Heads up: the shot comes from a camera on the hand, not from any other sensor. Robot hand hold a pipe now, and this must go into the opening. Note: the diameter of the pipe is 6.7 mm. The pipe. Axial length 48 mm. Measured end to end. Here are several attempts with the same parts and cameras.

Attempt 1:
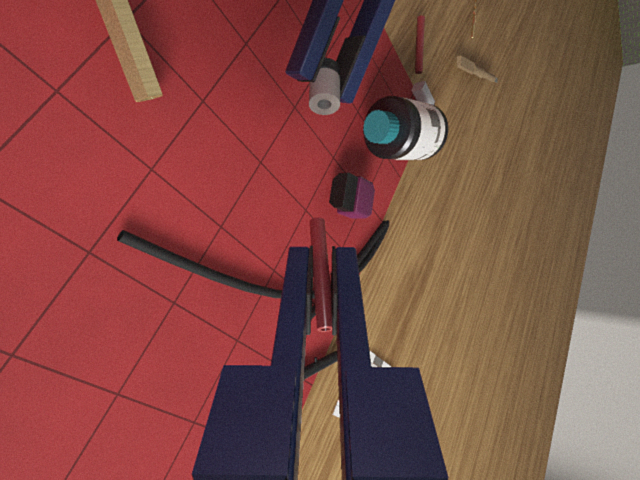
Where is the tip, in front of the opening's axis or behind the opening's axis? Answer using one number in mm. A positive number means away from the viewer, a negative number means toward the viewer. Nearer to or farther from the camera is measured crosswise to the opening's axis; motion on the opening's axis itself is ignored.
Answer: -2.4

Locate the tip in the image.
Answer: (317, 221)

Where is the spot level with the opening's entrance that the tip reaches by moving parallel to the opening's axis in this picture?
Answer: (319, 101)

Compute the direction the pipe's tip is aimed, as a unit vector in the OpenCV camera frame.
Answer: [-0.07, -0.88, 0.46]

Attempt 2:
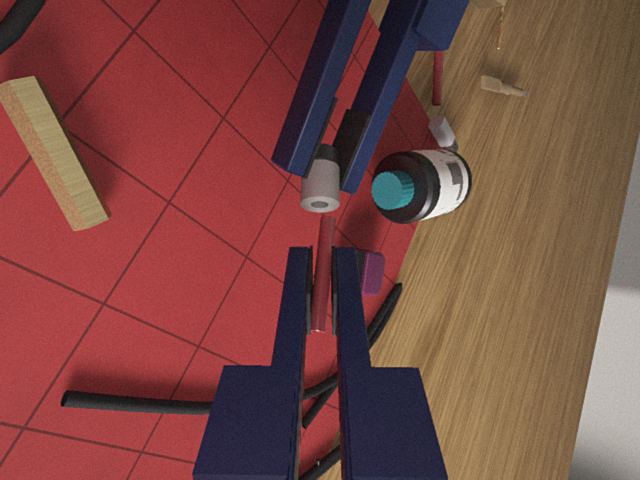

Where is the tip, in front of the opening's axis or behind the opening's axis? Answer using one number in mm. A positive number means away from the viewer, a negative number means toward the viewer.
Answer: 12.0

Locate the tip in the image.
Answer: (328, 218)

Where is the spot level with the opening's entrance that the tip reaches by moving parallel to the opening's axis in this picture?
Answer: (328, 216)

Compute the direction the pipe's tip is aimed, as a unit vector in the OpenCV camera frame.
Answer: [0.10, -0.94, 0.33]

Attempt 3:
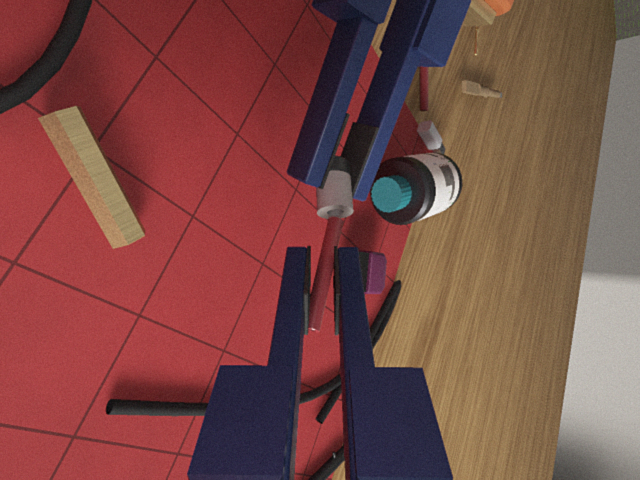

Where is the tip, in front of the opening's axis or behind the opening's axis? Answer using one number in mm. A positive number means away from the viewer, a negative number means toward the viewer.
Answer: 0.0

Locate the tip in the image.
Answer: (335, 220)

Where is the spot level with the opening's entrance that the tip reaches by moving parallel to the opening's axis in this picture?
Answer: (335, 212)

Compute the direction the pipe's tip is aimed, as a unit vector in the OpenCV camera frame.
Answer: [0.21, -0.91, 0.35]

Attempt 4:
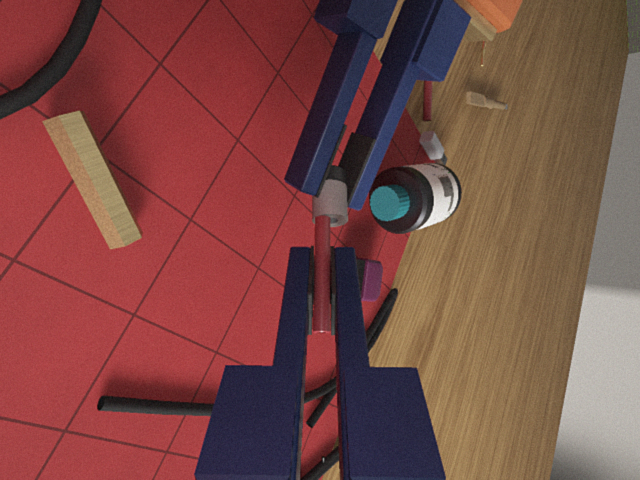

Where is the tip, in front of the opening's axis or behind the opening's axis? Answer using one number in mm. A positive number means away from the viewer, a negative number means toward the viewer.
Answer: -4.9

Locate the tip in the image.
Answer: (322, 218)

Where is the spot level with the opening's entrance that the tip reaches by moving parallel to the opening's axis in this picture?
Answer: (322, 216)

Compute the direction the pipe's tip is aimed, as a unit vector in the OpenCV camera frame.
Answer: [0.01, -0.95, 0.32]

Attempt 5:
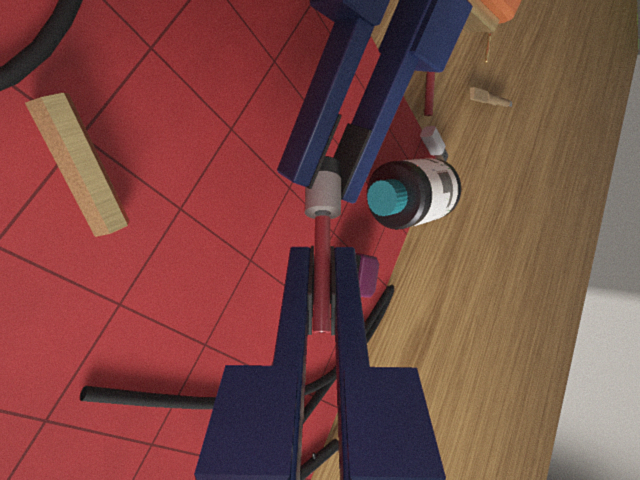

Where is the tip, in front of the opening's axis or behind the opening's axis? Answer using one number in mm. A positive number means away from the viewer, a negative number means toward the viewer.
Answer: 0.0

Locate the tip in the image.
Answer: (322, 218)

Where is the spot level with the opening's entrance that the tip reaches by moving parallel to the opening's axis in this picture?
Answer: (322, 213)

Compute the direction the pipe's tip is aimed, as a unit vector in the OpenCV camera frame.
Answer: [0.01, -0.95, 0.32]

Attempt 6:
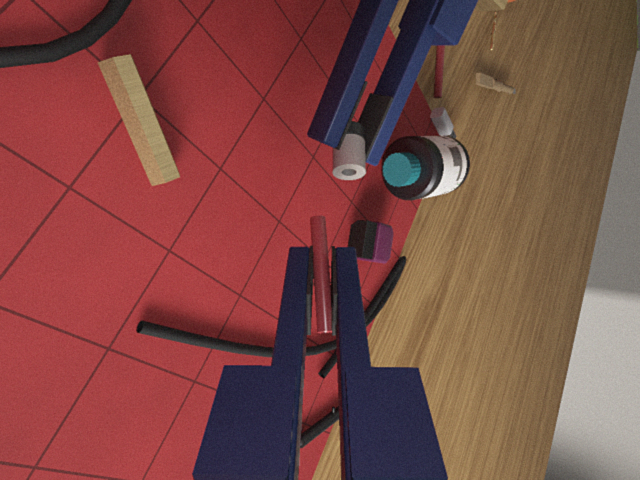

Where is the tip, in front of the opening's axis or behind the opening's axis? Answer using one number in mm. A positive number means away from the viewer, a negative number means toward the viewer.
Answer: -11.4

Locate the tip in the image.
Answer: (317, 218)

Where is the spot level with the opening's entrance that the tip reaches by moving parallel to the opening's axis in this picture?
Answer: (318, 160)

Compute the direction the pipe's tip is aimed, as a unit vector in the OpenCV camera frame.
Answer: [-0.07, -0.95, 0.30]

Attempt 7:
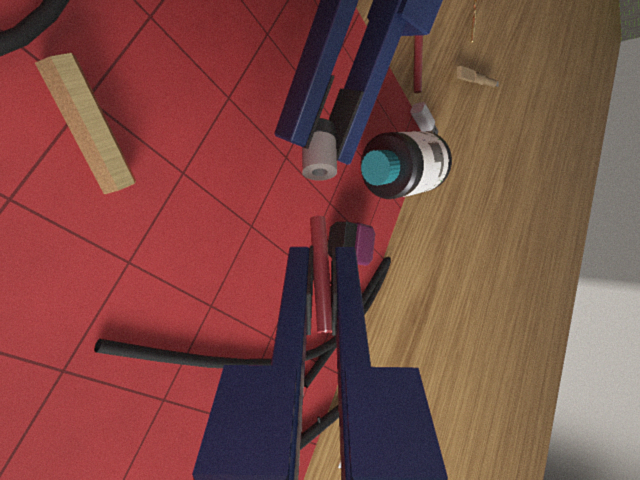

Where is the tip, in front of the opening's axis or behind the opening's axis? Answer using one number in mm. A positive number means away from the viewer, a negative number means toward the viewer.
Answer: -1.4

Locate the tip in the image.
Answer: (317, 218)

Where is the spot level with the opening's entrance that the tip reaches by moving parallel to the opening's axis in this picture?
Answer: (316, 170)

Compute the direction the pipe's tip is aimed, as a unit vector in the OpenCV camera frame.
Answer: [-0.07, -0.94, 0.32]

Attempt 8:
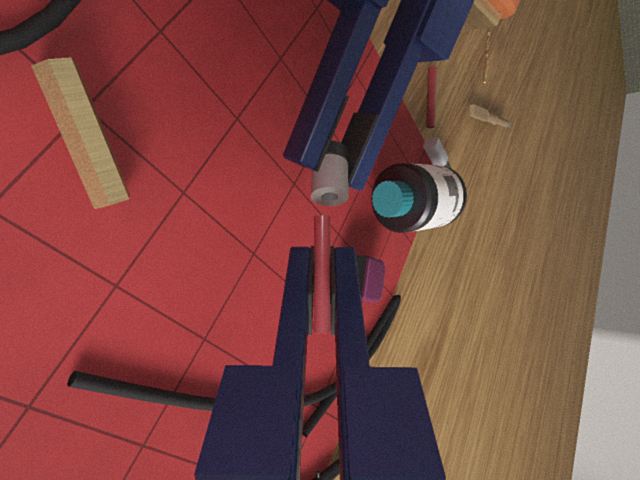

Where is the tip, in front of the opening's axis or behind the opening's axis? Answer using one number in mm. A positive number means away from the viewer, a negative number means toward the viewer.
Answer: 0.7

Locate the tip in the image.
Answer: (322, 215)

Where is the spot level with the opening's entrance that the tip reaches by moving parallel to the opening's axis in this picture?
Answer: (322, 197)

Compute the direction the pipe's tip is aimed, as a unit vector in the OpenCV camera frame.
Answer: [0.00, -1.00, -0.01]
